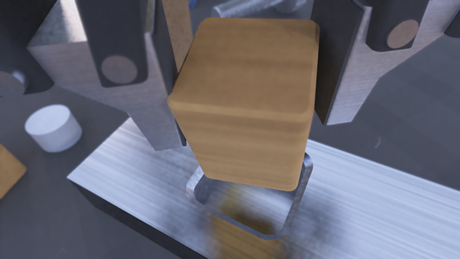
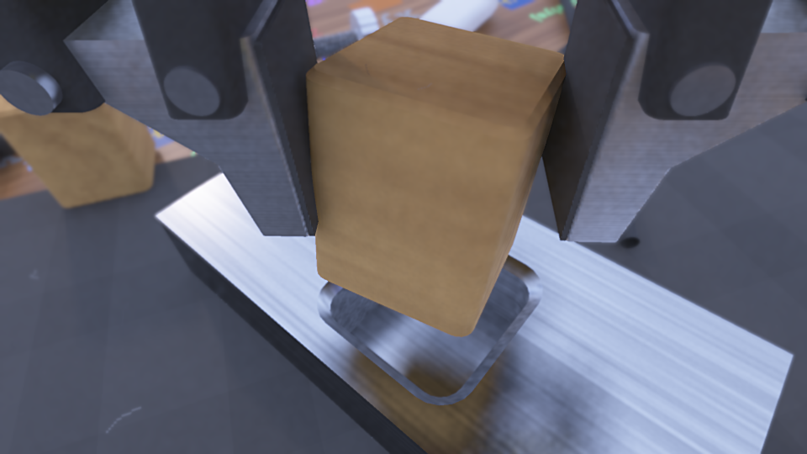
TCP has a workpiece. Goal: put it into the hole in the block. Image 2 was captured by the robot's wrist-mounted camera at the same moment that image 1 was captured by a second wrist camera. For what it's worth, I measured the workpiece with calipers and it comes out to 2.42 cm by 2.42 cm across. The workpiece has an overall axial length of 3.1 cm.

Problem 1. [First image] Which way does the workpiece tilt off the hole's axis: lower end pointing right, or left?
Right
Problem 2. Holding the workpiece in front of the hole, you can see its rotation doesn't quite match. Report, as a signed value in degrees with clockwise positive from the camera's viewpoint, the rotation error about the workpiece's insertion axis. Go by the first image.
-14 degrees
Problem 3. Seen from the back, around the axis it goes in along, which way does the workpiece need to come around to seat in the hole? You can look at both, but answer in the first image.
Clockwise
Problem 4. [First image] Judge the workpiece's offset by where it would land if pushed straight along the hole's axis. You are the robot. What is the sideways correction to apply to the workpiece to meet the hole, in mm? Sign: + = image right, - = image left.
-1 mm
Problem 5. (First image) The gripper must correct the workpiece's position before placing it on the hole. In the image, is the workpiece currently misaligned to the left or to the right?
To the right
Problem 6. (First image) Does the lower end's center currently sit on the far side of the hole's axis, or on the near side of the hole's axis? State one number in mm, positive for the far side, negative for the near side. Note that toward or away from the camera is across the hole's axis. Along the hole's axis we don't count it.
2
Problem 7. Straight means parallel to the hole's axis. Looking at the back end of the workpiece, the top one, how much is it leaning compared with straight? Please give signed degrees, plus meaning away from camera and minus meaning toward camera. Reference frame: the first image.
-9°
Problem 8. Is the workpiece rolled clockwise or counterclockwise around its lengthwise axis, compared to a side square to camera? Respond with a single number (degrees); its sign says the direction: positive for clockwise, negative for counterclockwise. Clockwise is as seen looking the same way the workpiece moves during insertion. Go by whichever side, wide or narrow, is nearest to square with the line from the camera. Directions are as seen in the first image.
15
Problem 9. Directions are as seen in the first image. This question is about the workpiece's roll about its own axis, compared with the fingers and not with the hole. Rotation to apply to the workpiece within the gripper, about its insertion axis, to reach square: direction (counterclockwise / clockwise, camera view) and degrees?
counterclockwise, 22°
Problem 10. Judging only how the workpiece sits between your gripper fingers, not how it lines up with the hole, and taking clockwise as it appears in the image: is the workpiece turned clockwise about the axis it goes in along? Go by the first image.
Yes
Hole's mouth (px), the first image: (251, 174)
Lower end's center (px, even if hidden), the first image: (255, 144)
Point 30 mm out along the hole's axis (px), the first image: (253, 101)
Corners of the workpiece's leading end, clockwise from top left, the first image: (225, 107), (301, 115), (293, 190), (206, 175)
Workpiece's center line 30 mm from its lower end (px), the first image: (247, 61)
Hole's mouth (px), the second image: (429, 292)
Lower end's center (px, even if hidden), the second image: (420, 256)
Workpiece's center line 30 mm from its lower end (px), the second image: (448, 68)
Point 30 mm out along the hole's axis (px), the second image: (430, 162)
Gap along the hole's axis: 12 mm
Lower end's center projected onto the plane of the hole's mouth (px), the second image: (421, 300)
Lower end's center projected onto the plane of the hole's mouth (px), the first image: (254, 169)
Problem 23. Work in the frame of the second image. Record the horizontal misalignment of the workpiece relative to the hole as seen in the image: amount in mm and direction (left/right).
1 mm left
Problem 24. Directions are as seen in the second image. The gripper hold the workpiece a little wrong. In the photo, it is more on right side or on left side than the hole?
Left side
